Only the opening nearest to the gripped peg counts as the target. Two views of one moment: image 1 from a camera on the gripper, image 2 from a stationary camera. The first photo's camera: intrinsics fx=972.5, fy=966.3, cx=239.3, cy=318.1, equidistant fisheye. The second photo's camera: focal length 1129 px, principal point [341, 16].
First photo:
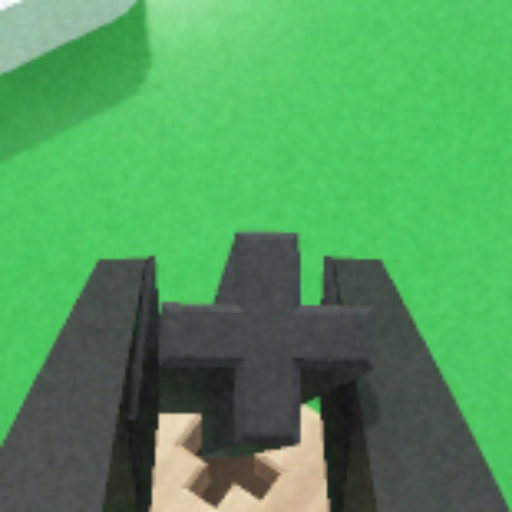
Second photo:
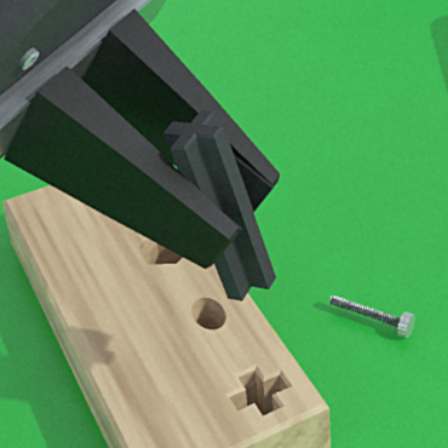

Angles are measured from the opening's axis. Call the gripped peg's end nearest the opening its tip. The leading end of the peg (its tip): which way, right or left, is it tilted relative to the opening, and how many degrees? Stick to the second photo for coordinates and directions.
Right, 12°
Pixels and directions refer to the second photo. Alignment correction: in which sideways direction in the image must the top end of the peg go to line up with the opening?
Right
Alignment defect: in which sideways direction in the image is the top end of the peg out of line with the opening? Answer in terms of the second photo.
Left
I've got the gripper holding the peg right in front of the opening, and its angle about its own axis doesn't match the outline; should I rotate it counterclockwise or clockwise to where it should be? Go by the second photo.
Rotate it 35° clockwise.
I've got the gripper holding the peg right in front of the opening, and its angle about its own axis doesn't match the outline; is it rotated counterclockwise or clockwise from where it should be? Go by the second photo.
It's rotated 35° counterclockwise from where it should be.
